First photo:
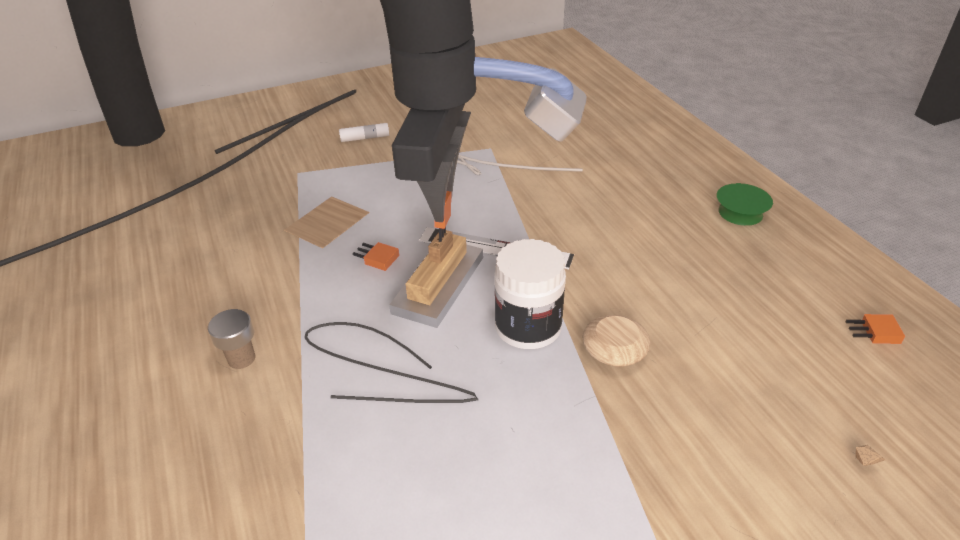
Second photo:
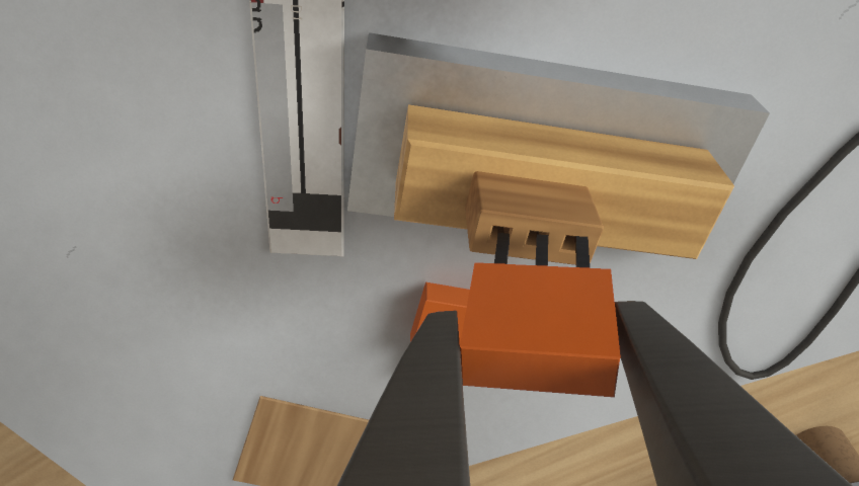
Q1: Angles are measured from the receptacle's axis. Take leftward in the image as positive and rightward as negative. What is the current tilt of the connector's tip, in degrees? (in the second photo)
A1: -9°
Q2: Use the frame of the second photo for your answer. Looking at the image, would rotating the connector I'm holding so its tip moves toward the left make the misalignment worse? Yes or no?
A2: No
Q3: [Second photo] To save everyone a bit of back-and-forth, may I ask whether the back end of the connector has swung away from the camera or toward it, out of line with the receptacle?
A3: Toward
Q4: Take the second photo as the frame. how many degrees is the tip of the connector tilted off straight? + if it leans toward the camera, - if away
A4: -4°
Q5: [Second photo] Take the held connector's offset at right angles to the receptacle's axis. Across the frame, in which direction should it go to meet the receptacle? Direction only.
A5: left
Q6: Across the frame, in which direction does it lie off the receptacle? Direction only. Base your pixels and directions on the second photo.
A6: right
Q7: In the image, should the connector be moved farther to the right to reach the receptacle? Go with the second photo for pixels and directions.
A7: No
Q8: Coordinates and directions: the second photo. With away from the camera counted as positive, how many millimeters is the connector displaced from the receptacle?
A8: -1.9 mm
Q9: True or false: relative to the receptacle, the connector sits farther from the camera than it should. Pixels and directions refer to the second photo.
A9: False
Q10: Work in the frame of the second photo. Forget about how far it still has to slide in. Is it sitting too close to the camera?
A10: Yes
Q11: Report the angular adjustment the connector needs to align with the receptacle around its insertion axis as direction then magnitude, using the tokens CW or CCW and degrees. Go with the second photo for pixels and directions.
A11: CW 13
